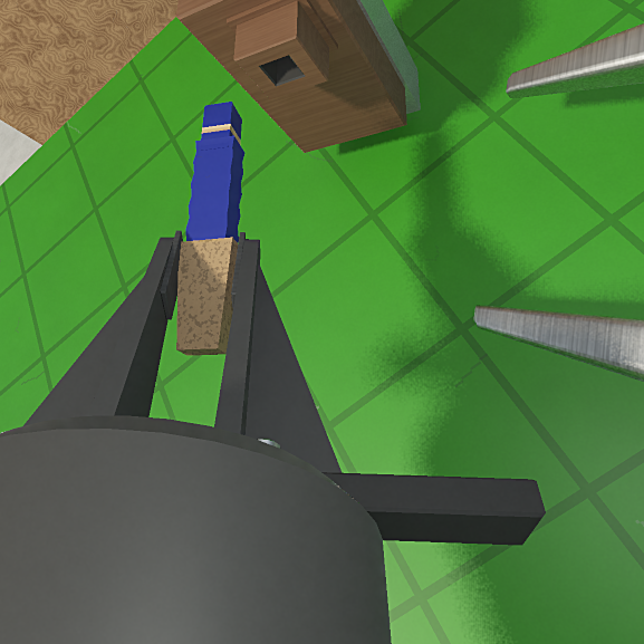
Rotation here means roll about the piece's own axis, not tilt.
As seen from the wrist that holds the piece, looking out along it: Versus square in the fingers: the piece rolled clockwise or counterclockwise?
counterclockwise

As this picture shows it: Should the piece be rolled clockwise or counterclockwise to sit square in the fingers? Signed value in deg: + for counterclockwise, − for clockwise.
-15

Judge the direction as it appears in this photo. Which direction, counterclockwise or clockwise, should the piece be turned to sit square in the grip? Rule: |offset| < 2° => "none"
clockwise
